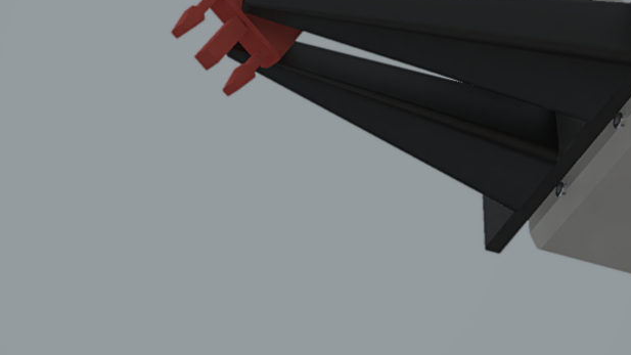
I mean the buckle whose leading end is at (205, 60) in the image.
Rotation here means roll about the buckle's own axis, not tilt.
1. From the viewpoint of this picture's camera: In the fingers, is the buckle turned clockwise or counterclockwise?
clockwise
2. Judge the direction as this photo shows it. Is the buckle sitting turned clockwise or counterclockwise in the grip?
clockwise
